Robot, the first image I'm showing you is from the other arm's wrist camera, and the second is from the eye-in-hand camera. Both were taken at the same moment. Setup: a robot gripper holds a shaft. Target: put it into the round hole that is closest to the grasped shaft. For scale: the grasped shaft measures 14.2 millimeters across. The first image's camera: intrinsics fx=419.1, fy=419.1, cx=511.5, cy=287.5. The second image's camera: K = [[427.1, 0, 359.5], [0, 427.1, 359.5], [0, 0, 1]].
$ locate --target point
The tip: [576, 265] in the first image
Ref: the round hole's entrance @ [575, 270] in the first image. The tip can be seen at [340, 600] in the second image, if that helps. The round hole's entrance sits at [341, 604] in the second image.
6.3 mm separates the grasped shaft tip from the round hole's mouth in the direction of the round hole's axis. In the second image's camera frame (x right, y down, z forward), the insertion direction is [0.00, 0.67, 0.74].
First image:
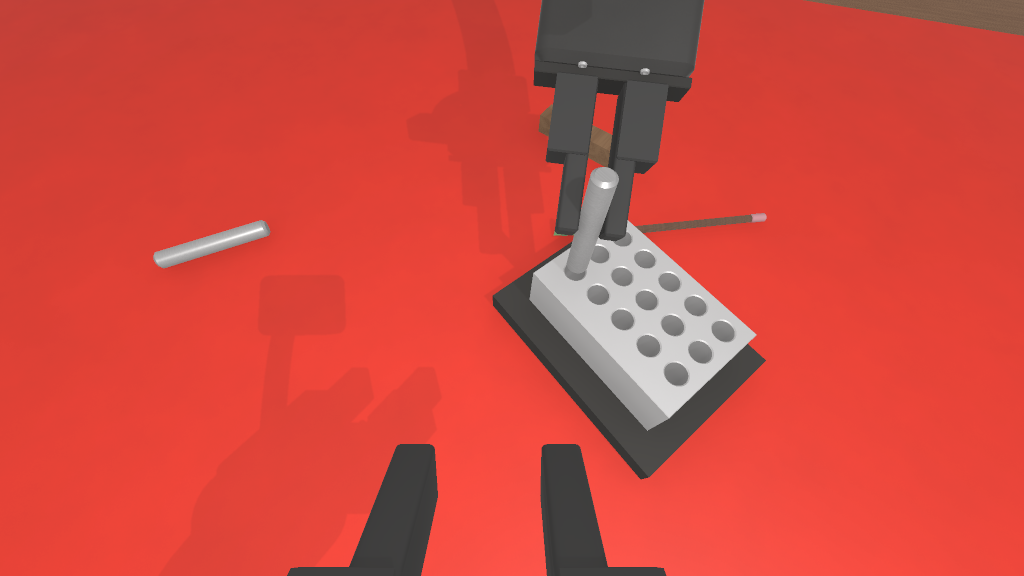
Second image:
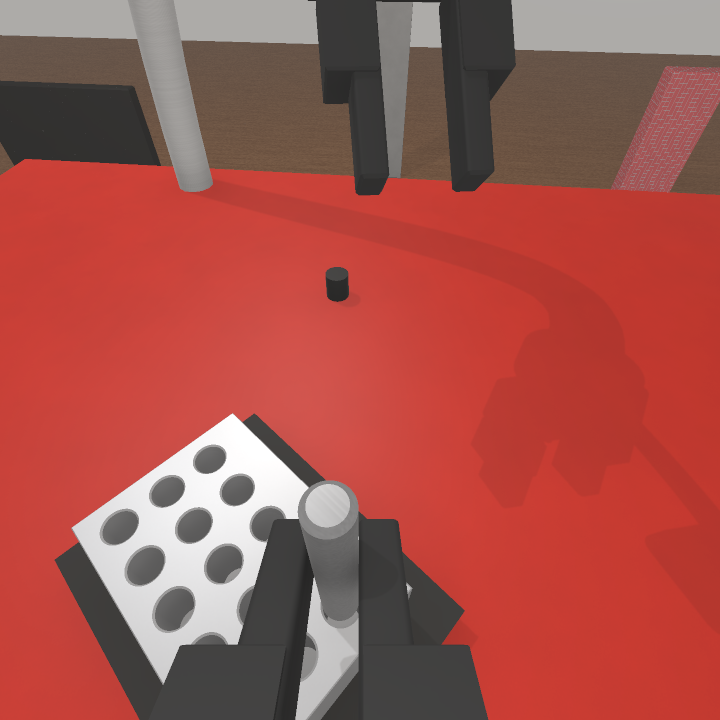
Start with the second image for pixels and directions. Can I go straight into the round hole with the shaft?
Yes. It's lined up and straight, so push it straight in.
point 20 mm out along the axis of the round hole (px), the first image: [580, 254]
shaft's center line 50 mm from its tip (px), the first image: [591, 219]
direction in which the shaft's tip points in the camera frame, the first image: [-0.03, 0.47, 0.88]
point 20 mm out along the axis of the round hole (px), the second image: [339, 590]
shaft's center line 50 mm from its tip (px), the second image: [334, 556]
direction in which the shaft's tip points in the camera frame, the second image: [0.00, 0.67, 0.74]
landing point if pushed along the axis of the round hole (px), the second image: [341, 604]
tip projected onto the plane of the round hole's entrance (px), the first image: [575, 270]
